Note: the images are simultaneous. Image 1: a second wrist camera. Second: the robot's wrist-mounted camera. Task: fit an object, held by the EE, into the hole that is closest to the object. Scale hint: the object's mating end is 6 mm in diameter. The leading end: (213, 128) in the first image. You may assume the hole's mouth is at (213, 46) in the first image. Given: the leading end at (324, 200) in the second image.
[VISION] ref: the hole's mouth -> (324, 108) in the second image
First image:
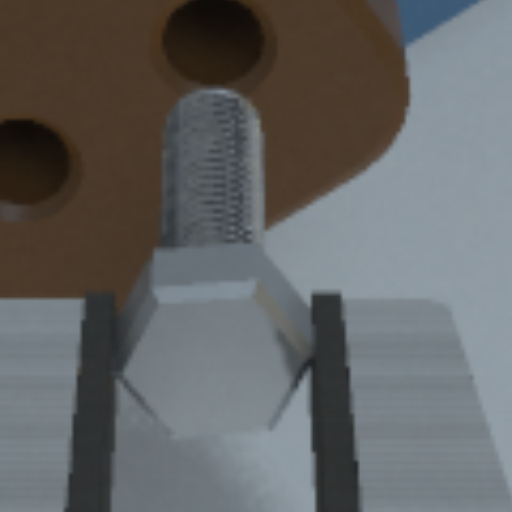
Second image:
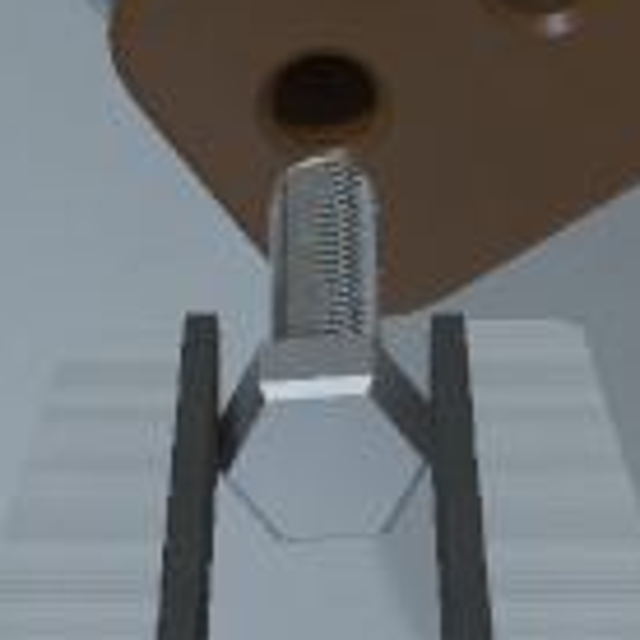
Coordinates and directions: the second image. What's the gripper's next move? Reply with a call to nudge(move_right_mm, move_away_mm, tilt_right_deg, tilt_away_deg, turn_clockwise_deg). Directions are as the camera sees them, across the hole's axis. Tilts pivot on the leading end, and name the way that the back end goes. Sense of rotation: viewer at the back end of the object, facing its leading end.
nudge(0.0, 0.0, 0, 0, 0)
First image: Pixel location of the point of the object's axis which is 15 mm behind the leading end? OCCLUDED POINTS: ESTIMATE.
(213, 257)
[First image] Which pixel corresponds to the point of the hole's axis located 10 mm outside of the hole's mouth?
(213, 119)
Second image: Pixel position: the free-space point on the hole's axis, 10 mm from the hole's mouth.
(324, 190)
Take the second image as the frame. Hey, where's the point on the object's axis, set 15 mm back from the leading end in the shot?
(324, 345)
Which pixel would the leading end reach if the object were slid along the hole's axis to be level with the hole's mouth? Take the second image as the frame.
(324, 108)
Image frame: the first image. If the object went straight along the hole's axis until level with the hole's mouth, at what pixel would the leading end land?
(213, 46)
